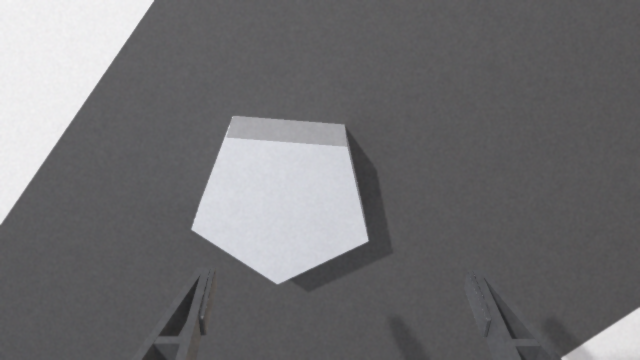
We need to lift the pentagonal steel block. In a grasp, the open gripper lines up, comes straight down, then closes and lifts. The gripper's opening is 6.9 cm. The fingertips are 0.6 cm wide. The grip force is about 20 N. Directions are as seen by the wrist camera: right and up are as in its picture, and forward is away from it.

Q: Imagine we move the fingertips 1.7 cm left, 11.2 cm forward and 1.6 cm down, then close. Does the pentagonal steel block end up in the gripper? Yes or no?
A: No

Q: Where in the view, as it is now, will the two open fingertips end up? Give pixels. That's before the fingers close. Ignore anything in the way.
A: [225, 267] and [367, 268]

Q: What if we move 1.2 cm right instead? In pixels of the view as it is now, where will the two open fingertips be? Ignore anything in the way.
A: [260, 276] and [509, 278]

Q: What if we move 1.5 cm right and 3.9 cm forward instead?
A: [281, 256] and [478, 258]
